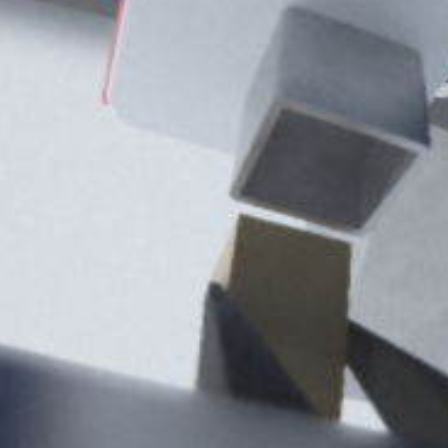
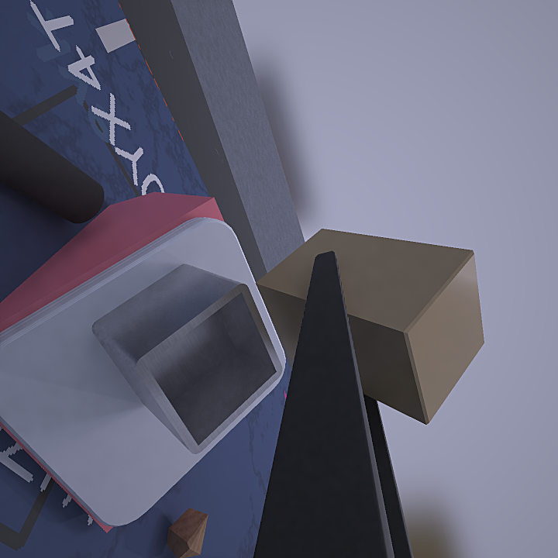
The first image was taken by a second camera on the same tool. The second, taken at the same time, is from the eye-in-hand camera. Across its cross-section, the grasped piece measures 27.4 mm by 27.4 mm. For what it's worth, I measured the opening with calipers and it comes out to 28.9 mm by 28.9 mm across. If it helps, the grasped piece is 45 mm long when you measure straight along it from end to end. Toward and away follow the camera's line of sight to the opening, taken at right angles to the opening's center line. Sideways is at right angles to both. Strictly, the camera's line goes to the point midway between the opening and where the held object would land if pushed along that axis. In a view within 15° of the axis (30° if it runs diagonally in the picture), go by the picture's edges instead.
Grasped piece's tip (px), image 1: (278, 256)
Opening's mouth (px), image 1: (325, 174)
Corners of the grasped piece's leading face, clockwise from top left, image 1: (240, 212), (349, 241), (311, 294), (214, 270)
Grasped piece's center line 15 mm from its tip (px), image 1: (272, 310)
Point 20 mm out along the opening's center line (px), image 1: (320, 254)
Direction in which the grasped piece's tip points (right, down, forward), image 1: [0.18, -0.86, 0.49]
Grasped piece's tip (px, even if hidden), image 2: (304, 292)
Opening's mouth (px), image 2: (219, 368)
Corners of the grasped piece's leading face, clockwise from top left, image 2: (256, 283), (319, 230), (342, 300), (288, 353)
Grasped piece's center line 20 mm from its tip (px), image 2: (358, 309)
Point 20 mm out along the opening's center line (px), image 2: (269, 401)
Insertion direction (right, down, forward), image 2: [-0.66, -0.19, 0.73]
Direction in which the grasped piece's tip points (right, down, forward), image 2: [-0.66, -0.19, 0.73]
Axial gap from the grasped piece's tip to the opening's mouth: 0 mm
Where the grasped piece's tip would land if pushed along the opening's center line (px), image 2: (303, 292)
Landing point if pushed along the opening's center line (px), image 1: (278, 256)

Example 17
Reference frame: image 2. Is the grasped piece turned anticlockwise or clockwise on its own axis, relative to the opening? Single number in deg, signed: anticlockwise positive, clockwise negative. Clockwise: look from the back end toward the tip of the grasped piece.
2

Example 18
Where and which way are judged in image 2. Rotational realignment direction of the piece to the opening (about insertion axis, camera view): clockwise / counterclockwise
clockwise

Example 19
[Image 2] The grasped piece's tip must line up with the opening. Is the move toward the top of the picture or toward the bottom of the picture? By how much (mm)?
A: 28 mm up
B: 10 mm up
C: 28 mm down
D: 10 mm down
C

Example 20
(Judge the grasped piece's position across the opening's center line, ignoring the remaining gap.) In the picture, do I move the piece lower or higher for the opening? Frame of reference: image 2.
Move it lower in the picture.

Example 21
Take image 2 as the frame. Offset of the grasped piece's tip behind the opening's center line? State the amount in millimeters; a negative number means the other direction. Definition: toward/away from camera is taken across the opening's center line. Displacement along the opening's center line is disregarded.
17

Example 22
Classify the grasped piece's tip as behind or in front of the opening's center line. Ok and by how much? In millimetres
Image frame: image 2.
17 mm behind

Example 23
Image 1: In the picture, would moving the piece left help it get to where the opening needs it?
No
